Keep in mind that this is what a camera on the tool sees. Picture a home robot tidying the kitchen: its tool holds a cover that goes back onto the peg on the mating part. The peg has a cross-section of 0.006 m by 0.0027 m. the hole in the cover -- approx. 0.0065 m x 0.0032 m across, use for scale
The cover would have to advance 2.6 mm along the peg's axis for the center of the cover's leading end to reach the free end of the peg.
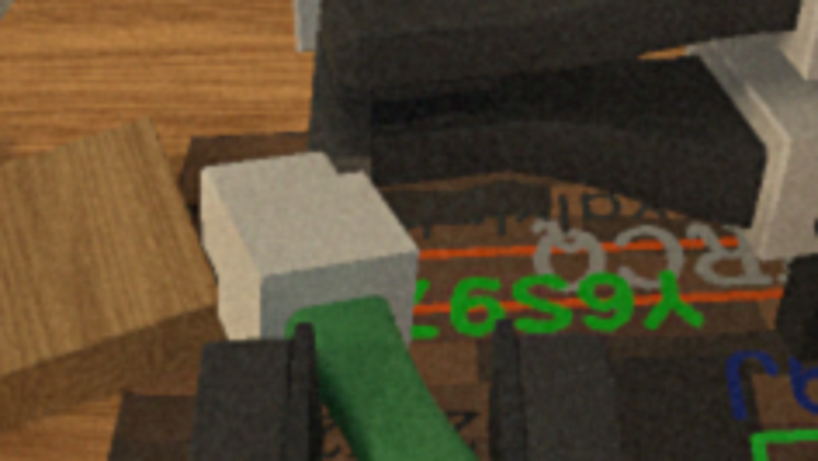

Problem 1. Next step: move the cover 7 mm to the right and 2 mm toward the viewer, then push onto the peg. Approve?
No. Tilt the cover's rear end 20 degrees to the left and 8 degrees away from the viewer, pivoting on its leading end. Turn it 7 degrees anticlockwise, as seen from its rear end. Then make that move, and guide it straight on.
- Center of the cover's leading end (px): (262, 197)
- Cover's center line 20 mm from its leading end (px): (334, 323)
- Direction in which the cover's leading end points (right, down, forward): [-0.37, -0.54, 0.76]
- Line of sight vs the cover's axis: 36 degrees
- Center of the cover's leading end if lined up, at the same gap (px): (338, 186)
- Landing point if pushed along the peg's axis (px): (264, 180)
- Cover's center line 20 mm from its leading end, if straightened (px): (245, 352)
